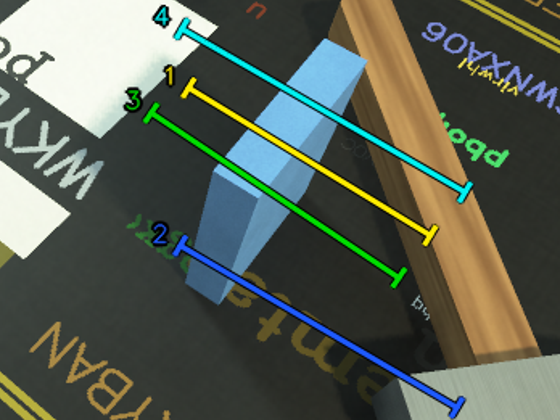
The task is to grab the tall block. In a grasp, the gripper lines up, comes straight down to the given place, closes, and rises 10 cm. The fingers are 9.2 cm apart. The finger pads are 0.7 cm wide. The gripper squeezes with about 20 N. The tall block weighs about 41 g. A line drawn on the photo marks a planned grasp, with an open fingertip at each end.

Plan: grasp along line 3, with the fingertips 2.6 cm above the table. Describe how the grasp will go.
It's held firmly, and lifts cleanly.
